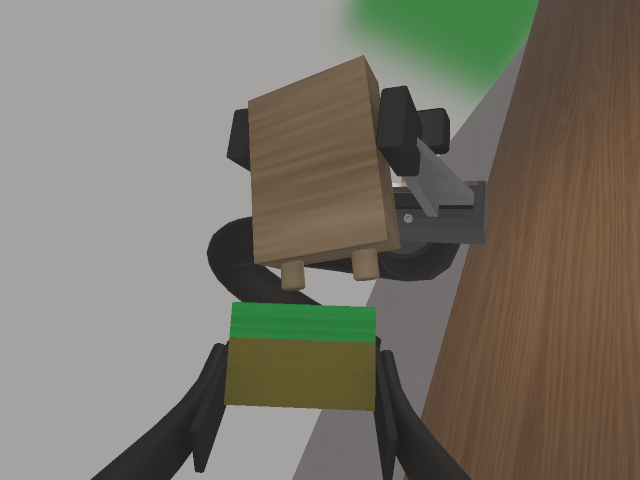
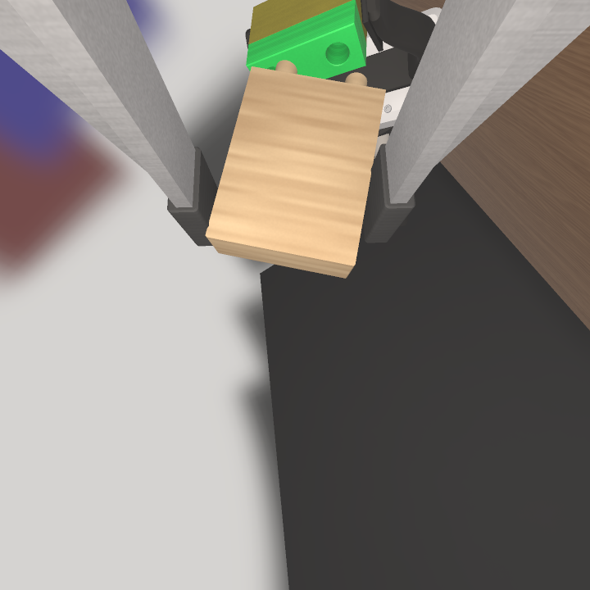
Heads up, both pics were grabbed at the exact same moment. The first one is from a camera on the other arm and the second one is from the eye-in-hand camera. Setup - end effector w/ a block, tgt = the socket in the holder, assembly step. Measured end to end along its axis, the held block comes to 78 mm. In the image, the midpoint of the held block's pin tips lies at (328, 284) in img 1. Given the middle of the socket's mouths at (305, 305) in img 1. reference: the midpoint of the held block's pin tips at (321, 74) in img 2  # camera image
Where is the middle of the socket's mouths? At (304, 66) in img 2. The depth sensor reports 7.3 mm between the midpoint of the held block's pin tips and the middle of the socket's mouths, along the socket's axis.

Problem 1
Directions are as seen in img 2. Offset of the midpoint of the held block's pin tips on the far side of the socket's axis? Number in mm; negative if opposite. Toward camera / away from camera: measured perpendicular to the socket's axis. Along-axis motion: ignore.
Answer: -3.6

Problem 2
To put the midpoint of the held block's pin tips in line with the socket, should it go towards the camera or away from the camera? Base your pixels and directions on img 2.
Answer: Away

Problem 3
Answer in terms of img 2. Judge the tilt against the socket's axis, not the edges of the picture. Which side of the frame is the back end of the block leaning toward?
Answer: Left

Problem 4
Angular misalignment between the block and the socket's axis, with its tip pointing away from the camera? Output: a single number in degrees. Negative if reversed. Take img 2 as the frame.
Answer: -0.6

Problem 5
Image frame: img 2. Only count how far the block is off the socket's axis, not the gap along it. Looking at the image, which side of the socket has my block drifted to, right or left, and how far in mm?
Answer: Right, 7.0 mm

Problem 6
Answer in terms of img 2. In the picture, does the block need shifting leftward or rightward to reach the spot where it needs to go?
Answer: It needs shifting leftward.

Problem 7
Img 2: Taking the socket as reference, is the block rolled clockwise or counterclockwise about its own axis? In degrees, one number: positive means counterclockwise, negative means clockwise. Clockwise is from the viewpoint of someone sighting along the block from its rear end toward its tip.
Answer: -25.3
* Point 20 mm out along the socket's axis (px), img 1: (307, 248)
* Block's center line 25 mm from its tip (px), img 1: (322, 216)
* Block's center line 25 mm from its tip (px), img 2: (309, 129)
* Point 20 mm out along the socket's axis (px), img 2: (301, 108)
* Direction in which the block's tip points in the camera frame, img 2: [0.20, -0.96, 0.19]
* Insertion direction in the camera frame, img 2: [0.08, -0.98, 0.20]
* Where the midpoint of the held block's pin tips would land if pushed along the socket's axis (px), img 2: (322, 59)
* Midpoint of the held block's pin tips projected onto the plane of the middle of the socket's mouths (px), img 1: (327, 305)

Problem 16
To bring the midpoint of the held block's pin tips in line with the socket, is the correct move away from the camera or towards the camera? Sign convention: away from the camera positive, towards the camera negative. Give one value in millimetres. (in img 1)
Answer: 0.0

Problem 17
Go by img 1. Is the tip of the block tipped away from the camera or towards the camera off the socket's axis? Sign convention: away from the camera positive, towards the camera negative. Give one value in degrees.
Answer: -2.8

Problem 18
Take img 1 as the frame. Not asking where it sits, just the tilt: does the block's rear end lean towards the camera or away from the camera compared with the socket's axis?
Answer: Away

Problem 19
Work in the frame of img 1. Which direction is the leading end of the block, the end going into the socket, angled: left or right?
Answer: right

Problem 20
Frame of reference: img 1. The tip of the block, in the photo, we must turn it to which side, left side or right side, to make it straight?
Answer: left

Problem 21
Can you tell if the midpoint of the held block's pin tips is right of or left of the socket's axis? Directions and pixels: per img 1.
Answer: Right

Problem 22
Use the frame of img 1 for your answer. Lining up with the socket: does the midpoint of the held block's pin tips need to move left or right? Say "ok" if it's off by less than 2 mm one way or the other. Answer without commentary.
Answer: Left
